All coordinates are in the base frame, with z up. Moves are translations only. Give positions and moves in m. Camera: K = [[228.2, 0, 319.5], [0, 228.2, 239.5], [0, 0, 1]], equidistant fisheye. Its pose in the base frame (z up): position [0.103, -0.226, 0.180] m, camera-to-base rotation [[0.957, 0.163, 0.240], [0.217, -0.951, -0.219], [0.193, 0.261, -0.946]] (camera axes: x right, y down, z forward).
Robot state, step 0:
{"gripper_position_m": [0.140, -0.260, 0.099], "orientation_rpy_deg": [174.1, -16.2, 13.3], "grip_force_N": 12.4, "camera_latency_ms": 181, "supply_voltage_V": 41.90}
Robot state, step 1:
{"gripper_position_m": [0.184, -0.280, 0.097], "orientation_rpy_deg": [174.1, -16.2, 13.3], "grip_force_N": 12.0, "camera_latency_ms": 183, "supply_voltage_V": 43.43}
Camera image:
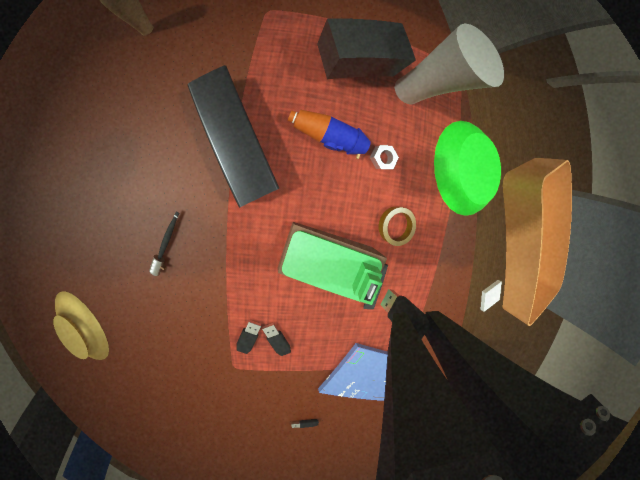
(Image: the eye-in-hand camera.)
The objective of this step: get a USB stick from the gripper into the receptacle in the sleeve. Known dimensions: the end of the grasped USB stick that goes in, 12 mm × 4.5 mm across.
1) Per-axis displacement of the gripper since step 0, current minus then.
[0.044, -0.020, -0.002]

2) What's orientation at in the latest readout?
[174.1, -16.2, 13.3]
